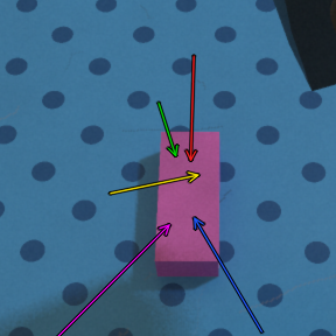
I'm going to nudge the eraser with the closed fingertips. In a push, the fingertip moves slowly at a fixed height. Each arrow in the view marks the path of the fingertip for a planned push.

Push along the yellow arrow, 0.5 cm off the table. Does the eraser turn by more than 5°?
Yes.
